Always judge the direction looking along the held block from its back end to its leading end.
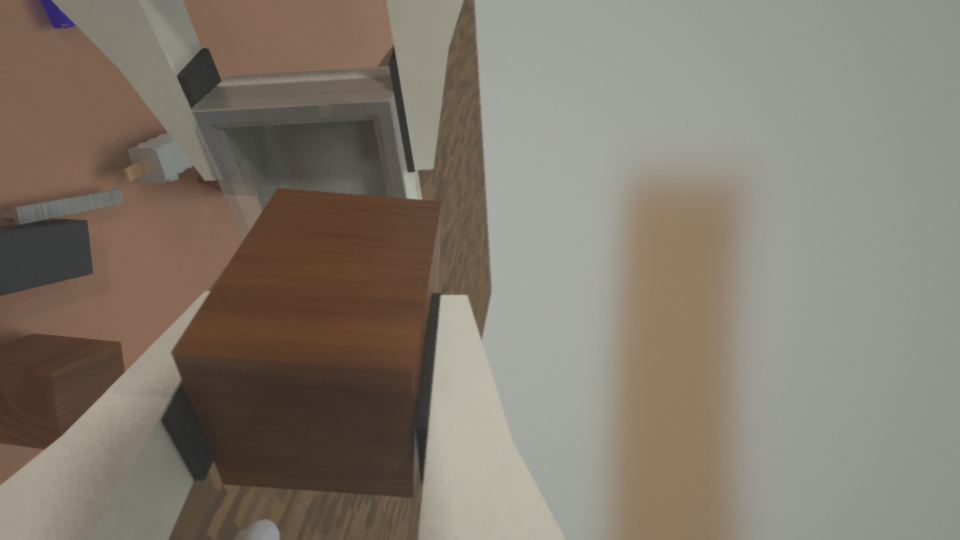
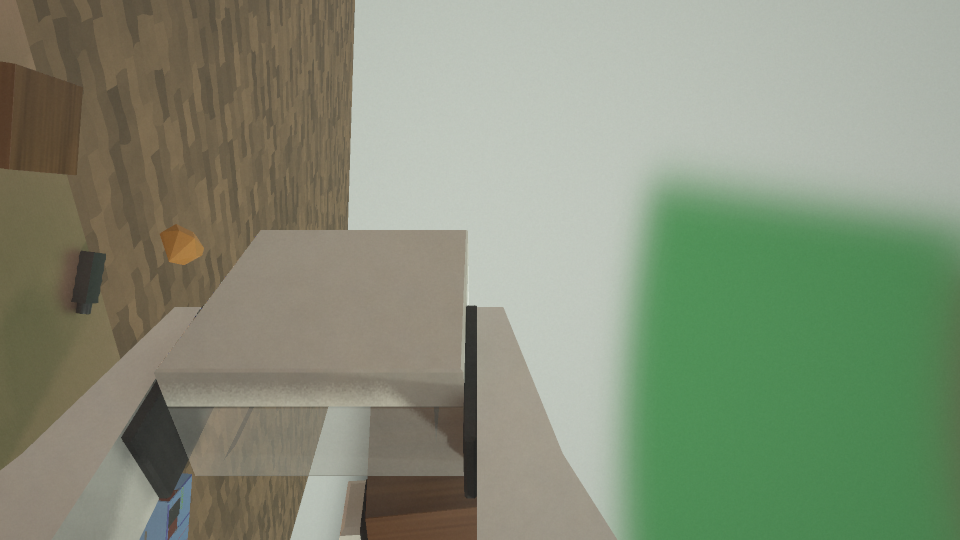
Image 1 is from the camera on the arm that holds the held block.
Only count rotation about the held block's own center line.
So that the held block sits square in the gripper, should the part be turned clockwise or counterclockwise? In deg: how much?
counterclockwise, 3.3 degrees
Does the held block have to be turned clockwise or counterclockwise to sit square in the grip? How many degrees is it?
counterclockwise, 3.3 degrees
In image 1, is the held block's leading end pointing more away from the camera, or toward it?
away
